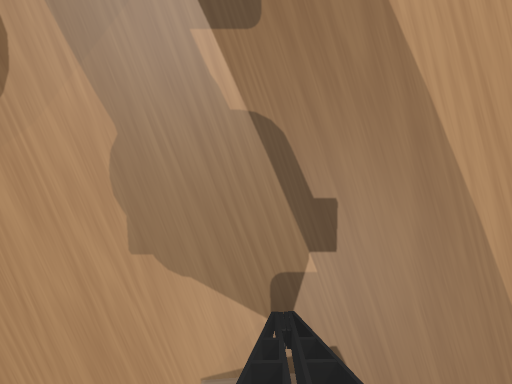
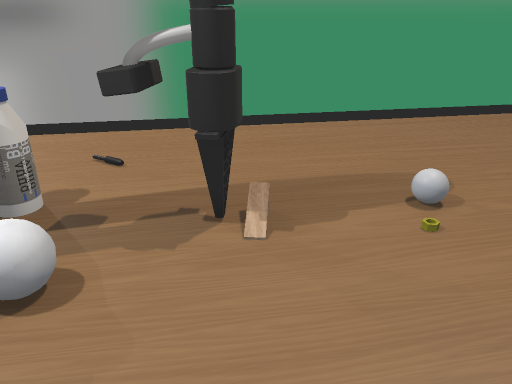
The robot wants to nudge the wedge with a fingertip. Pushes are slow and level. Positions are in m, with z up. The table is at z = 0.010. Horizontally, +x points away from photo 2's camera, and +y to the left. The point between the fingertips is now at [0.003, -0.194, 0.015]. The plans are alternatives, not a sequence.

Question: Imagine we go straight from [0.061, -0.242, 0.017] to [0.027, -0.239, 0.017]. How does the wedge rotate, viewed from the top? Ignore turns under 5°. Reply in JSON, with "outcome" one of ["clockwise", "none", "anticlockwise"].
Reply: {"outcome": "none"}

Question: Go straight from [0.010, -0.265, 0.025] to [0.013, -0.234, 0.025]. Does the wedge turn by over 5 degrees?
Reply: Yes

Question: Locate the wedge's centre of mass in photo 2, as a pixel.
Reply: [258, 209]

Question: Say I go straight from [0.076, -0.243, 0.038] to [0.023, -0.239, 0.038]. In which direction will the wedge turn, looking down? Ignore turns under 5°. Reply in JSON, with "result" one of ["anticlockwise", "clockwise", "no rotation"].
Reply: {"result": "no rotation"}

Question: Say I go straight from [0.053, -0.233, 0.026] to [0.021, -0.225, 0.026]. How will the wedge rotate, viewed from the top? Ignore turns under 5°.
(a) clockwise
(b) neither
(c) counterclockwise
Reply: c

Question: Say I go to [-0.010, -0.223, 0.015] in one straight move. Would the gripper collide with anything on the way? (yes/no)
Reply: yes

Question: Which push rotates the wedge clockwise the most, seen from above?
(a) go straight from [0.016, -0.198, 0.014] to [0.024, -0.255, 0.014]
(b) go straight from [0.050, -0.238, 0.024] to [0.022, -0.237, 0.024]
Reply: (a)
